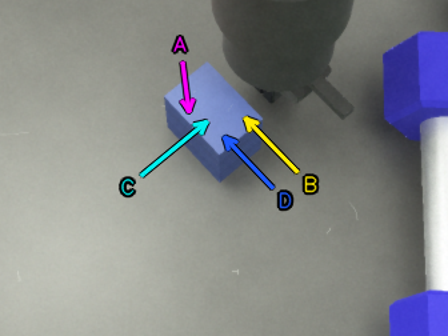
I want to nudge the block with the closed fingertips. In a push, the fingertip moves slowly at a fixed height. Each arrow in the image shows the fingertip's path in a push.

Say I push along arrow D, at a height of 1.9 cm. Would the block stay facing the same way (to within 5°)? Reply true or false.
true
